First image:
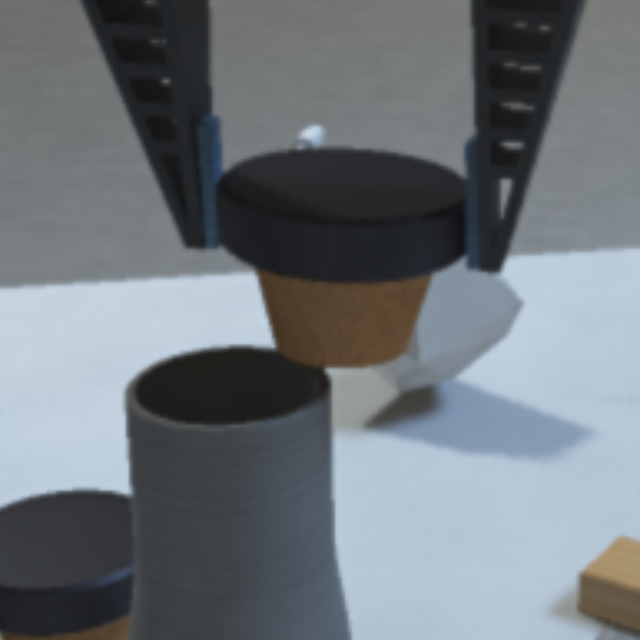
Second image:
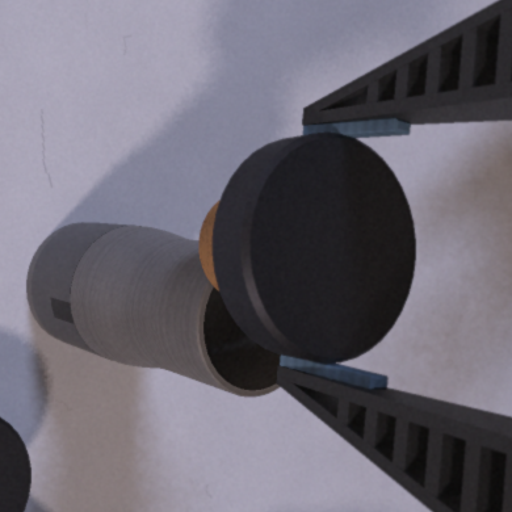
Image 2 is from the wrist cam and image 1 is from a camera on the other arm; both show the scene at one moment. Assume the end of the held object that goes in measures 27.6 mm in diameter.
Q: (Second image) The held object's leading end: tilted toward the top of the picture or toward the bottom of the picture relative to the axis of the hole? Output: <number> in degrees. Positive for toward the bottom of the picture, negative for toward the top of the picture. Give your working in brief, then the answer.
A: Leading end at (243, 245)
20 mm back along its center line: (311, 246)
If it were straight, that would be at (314, 252)
The difference has a component of 5.3 px toward the top of the picture
At about 5.73 px/mm, that's 5.3 / 5.73 = 0.9 mm
Its back end leans asin(0.9 / 20) = 3° that way, so its leading end points toward the bottom of the picture
Answer: 3
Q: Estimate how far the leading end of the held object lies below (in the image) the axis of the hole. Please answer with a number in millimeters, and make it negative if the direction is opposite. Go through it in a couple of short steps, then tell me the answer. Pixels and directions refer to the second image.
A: Leading end at (243, 245), hole at (259, 321)
Gap along the axis ≈ 4.4 mm
Pushed straight in, it lands at (229, 244)
Its miss has a component of 71.8 px toward the top of the picture
Scale that way ≈ 4.94 px/mm
Offset = 71.8 / 4.94 = 14.5 mm
Answer: -14.5
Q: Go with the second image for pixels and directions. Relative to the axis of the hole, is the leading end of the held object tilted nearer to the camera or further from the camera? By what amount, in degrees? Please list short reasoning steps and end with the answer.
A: Leading end at (243, 245)
20 mm back along its center line: (311, 246)
If it were straight, that would be at (314, 252)
The difference has a component of 3.3 px nearer to the camera
At about 4.31 px/mm, that's 3.3 / 4.31 = 0.8 mm
Its back end leans asin(0.8 / 20) = 2° that way, so its leading end points further from the camera
Answer: 2° further
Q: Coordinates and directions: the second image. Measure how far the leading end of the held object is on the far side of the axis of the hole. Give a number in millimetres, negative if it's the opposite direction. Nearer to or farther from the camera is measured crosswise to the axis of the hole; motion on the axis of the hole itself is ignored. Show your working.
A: The second image: leading end at (243, 245), hole at (259, 321)
The first image: leading end at (341, 342), hole at (229, 384)
Let g be the gap along the axis, d the offset away from the second image's camera, and s the offset downward in the second image
s ≈ -14.5 mm
In the second image it looks -5.9 mm out along the axis: 0.64 g + 0.76 d + 0.05 s = -5.9
In the first image it looks 5.5 mm out along the axis: 0.91 g - 0.38 d + 0.17 s = 5.5
Solving: g = 4.4 mm, d = -10.5 mm
Answer: -10.5
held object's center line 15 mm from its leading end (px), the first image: (345, 252)
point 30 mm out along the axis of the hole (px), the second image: (369, 346)
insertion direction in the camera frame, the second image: [-0.52, 0.00, 0.86]
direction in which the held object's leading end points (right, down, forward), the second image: [-0.49, 0.06, 0.87]
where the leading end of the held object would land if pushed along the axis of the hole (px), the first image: (342, 367)
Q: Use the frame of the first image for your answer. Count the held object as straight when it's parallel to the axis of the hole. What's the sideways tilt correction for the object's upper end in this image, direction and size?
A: Left, 3°
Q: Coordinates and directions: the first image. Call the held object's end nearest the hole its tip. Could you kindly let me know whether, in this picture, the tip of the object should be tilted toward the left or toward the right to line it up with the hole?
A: The tip should be tilted toward the right.
